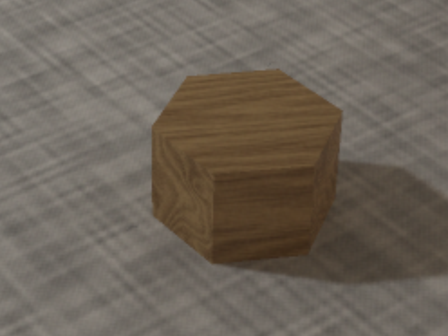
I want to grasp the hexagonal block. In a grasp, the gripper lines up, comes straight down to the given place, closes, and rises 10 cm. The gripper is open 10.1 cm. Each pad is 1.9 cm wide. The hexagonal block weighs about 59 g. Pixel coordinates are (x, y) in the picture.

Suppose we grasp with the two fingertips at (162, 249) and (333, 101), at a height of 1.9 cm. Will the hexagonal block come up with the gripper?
Yes
